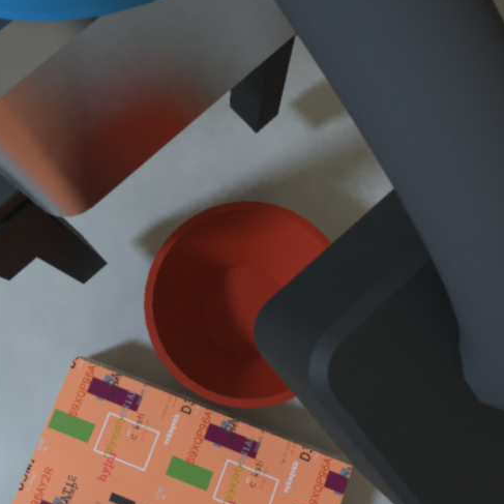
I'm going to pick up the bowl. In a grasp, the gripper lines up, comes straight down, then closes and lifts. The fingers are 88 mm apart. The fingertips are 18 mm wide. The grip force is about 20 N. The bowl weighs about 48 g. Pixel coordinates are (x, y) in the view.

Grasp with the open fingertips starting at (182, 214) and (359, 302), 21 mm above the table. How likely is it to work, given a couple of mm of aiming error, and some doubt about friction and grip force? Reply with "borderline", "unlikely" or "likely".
likely
